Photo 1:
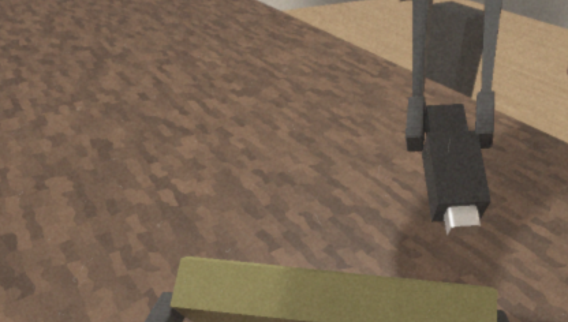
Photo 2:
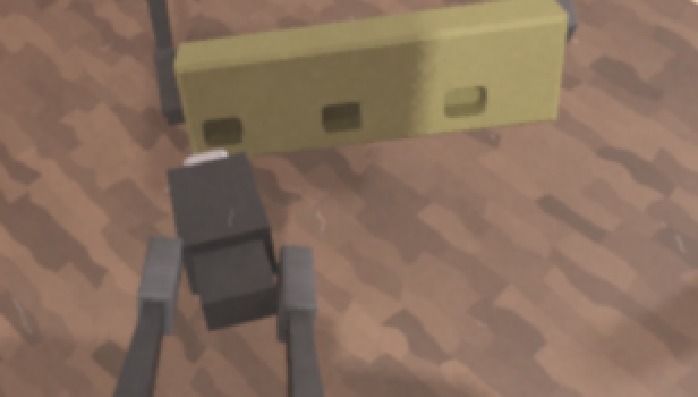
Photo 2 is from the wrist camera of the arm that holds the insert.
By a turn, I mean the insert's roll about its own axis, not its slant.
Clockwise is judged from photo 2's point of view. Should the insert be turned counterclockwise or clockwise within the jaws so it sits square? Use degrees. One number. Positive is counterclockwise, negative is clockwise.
-14

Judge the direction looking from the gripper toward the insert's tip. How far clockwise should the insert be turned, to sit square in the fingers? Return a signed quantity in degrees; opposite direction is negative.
+14

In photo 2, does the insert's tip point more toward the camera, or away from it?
away

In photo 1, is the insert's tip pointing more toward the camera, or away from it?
toward
